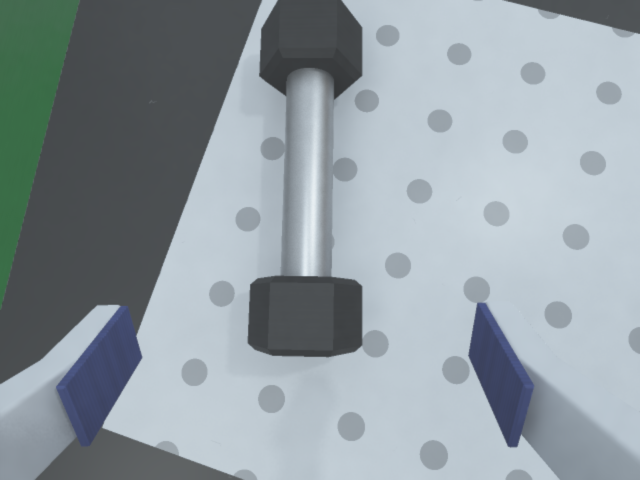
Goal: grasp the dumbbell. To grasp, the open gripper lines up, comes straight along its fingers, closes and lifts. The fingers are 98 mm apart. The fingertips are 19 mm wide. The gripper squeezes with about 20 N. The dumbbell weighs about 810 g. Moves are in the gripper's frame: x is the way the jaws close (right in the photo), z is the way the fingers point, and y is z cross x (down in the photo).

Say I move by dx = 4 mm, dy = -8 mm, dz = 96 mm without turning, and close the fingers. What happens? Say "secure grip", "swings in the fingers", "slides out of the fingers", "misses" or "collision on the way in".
secure grip
